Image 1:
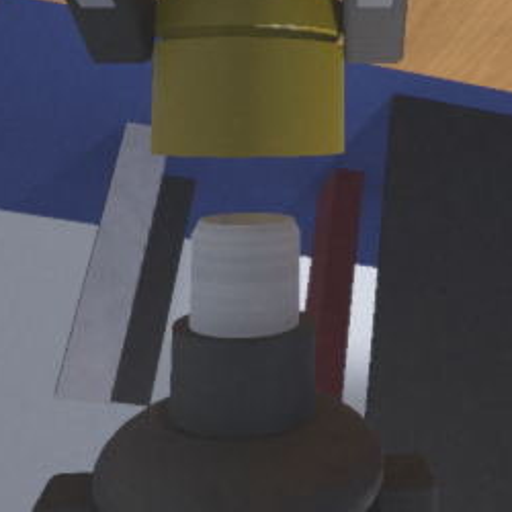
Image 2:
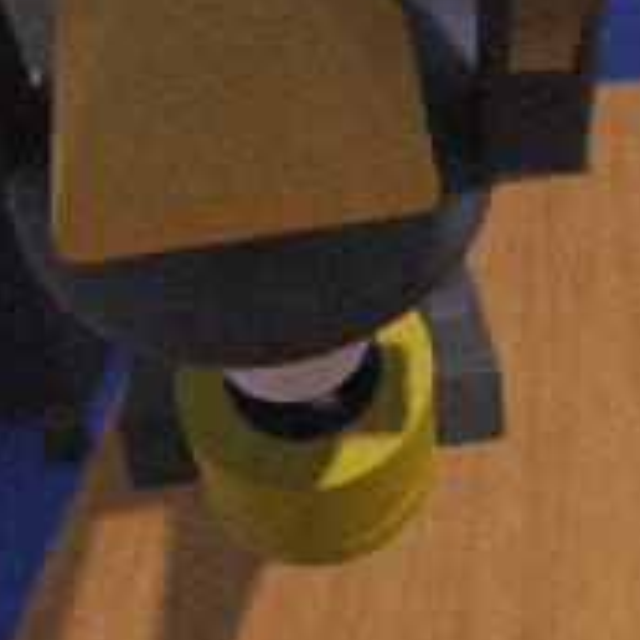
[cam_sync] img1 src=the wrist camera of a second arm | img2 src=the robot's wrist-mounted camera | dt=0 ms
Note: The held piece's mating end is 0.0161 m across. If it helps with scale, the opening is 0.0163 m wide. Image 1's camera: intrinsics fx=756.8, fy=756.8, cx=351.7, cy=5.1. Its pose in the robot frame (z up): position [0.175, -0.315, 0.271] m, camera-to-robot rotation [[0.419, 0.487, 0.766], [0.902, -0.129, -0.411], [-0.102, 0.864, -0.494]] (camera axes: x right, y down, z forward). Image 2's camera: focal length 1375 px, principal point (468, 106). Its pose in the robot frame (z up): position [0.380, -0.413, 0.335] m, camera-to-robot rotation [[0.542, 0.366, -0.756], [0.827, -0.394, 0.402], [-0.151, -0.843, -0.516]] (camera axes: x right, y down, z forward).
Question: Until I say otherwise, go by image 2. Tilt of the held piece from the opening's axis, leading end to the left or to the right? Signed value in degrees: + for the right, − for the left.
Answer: 0.0
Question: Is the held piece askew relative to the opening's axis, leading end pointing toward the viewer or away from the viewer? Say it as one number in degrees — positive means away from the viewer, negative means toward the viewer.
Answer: 0.0
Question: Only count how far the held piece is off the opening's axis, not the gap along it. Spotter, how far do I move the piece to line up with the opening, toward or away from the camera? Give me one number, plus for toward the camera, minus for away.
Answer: -1.9 mm
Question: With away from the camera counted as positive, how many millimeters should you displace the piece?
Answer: 1.9 mm
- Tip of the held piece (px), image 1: (246, 218)
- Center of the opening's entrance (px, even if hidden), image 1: (248, 152)
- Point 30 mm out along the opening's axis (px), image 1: (244, 365)
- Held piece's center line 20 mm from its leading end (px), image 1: (244, 359)
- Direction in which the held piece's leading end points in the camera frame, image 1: [0.00, -0.99, 0.14]
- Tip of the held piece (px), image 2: (294, 340)
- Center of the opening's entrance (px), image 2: (304, 367)
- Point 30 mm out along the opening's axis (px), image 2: (275, 216)
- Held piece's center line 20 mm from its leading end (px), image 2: (273, 234)
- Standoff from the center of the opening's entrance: 9.9 mm
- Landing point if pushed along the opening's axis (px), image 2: (302, 383)
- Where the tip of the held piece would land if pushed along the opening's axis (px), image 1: (248, 151)
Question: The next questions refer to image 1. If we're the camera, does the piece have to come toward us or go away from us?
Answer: toward us
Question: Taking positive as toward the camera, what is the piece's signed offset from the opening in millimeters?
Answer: -1.9 mm
